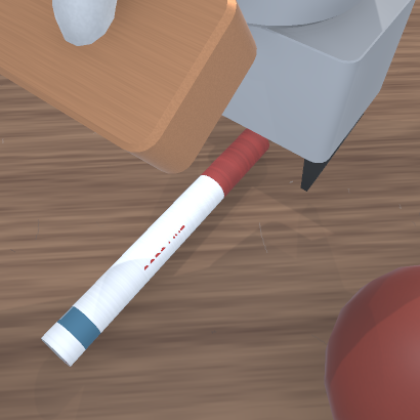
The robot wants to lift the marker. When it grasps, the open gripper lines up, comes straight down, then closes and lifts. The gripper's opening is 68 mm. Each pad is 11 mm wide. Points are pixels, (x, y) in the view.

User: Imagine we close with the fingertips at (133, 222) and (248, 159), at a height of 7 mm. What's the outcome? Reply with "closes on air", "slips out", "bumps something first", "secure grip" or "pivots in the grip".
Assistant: bumps something first
